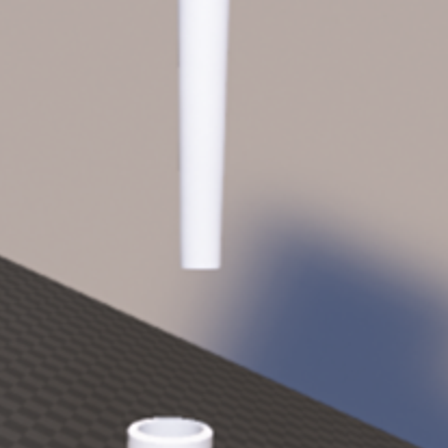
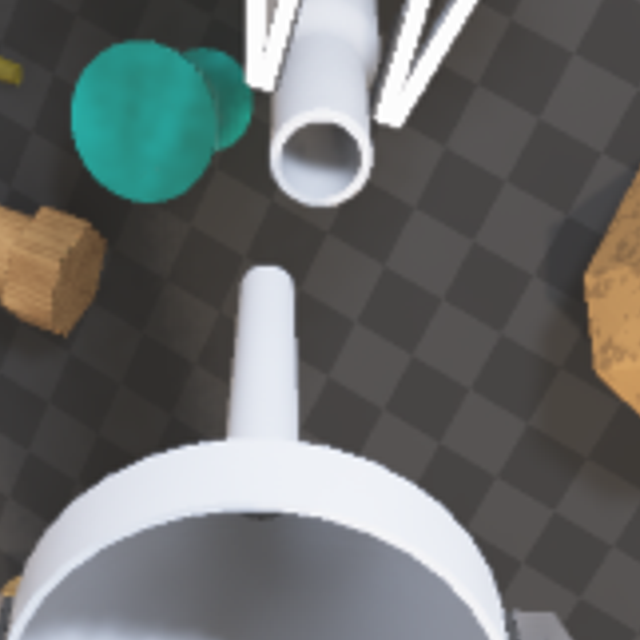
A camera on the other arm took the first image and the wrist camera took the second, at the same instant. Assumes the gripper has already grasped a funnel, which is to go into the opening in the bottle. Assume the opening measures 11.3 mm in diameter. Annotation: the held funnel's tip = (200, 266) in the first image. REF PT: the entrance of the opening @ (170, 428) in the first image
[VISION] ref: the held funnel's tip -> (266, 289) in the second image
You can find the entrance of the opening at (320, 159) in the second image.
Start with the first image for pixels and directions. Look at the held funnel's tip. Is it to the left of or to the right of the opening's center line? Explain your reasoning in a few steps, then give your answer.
Leading end at (200, 266), opening at (170, 428)
Gap along the axis ≈ 25.9 mm
Pushed straight in, it lands at (196, 415)
Its miss has a component of 25.6 px to the right
Scale that way ≈ 5.82 px/mm
Offset = 25.6 / 5.82 = 4.4 mm
=> right
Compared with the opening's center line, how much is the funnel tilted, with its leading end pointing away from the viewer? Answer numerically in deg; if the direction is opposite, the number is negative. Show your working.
If it were straight, the funnel would be seen about 84° from end-on
It's seen about 85° from end-on
Its rear end leans 85 - 84 = 1° away from the viewer, so its leading end points toward the viewer
=> -1
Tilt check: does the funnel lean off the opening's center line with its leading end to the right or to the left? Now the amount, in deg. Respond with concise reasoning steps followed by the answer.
Leading end at (200, 266)
30 mm back along its center line: (202, 77)
If it were straight, that would be at (205, 77)
The difference has a component of 2.7 px to the left
At about 6.25 px/mm, that's 2.7 / 6.25 = 0.4 mm
Its rear end leans asin(0.4 / 30) = 1° that way, so its leading end points to the right
=> 1° right
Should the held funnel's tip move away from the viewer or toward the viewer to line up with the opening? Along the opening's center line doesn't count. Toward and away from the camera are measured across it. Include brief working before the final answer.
The first image: leading end at (200, 266), opening at (170, 428)
The second image: leading end at (266, 289), opening at (320, 159)
Let g be the gap along the axis, d the offset away from the first image's camera, and s the offset to the right in the first image
s ≈ 4.4 mm
In the first image it looks 27.4 mm out along the axis: 0.96 g + 0.27 d = 27.4
In the second image it looks 16.1 mm out along the axis: 0.35 g + 0.89 d - 0.29 s = 16.1
Solving: g = 25.9 mm, d = 9.3 mm
=> toward
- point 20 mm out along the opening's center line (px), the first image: (172, 309)
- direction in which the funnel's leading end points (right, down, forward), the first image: [0.00, 0.96, 0.27]
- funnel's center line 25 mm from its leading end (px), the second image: (263, 384)
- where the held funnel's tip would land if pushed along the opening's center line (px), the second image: (270, 212)
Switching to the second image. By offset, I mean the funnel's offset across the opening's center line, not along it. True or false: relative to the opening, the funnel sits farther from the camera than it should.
True
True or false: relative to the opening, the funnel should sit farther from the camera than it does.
False
